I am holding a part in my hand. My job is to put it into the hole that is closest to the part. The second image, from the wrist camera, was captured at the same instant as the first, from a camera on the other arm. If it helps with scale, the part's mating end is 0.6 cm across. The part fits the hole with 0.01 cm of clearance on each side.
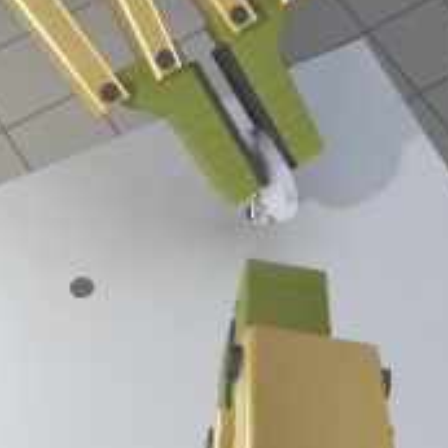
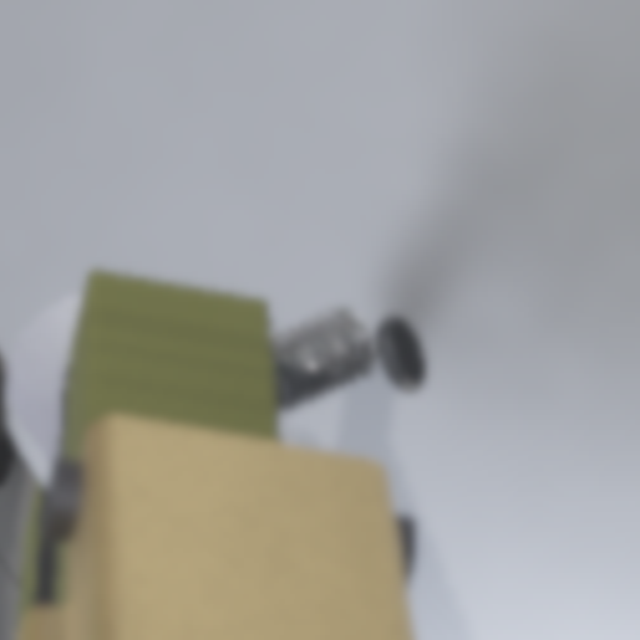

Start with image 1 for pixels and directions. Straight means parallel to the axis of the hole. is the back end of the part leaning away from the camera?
yes

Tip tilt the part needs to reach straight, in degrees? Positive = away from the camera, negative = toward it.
+4°

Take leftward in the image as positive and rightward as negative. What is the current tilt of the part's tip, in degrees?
6°

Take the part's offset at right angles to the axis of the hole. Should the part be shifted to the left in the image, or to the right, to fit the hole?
It should be shifted to the left.

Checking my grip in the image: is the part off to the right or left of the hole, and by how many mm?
Right, 1.3 mm

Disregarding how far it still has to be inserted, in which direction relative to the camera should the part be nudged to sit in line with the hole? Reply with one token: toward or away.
away

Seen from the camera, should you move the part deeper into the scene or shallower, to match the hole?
Deeper

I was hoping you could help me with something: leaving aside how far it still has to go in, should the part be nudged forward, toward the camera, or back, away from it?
back
